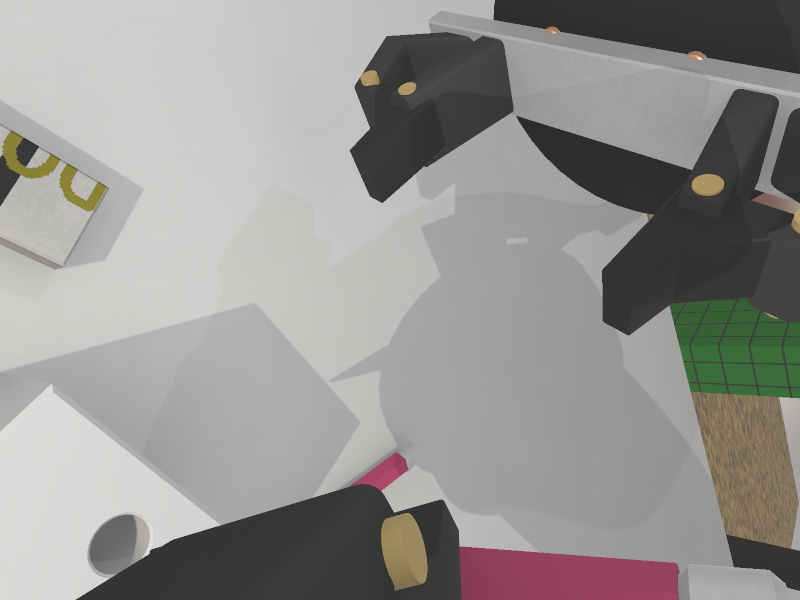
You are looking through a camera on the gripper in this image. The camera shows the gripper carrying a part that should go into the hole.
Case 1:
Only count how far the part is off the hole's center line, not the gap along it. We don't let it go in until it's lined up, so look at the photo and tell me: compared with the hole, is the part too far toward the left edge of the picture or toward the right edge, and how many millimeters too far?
Toward the right edge, 1.5 mm
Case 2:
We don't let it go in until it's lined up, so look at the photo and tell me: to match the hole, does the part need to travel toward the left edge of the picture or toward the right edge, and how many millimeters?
Toward the left edge, 1.5 mm
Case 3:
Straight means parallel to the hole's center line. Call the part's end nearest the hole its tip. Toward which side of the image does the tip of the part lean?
Left
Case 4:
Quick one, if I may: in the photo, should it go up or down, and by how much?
Down, 0.8 mm
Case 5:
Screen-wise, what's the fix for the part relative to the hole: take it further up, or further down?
Take it further down on the screen.
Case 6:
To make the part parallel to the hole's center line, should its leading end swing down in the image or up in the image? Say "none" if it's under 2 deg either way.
up
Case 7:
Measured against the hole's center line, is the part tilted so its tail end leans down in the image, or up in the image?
up
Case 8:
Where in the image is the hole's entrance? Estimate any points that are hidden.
(121, 544)
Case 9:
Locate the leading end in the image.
(151, 552)
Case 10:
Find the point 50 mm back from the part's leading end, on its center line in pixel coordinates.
(428, 584)
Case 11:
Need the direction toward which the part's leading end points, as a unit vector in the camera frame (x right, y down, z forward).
[-0.87, 0.14, 0.47]
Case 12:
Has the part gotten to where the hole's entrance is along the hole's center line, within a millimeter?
no
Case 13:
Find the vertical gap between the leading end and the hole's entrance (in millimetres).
9.1 mm
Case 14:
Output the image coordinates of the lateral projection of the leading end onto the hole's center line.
(141, 559)
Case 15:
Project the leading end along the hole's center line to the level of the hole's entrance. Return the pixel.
(131, 537)
